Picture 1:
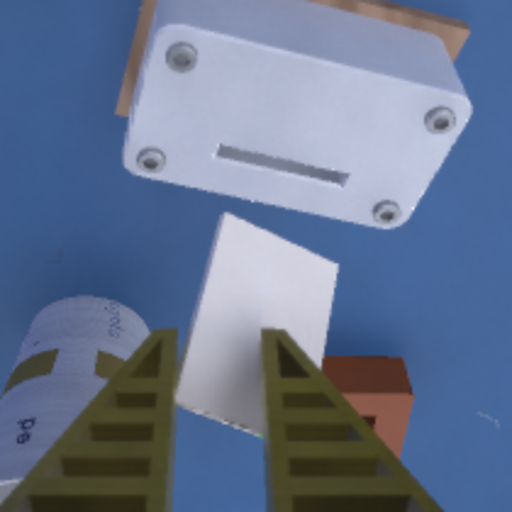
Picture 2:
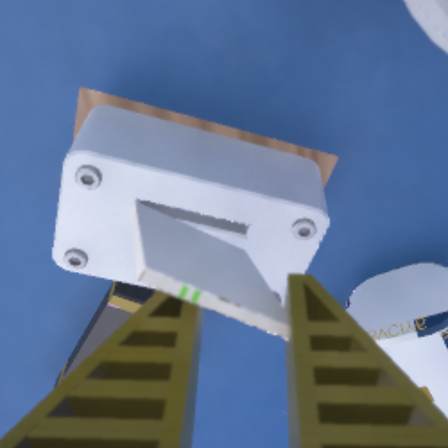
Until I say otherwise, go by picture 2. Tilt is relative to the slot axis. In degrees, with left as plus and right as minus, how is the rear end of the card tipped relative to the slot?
-11°

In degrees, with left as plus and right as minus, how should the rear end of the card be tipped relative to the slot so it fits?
+11°

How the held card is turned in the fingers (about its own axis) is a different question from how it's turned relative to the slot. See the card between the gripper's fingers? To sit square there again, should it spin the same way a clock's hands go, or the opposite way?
It should spin the opposite way to a clock's hands, by 28°.

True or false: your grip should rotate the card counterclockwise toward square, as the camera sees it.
True

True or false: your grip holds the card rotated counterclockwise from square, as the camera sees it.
False

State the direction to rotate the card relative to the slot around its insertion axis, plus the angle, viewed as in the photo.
counterclockwise, 15°

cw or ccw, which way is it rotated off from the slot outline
cw

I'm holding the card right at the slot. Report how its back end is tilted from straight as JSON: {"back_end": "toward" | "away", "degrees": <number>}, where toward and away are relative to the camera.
{"back_end": "toward", "degrees": 22}

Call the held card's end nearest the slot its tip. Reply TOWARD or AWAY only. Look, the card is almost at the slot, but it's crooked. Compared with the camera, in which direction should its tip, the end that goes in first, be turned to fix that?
TOWARD

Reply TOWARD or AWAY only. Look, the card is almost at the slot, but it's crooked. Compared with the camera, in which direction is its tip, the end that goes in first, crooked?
AWAY

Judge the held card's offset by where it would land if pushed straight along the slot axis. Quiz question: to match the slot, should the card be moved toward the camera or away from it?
Away from it

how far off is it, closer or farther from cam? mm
closer, 6.7 mm
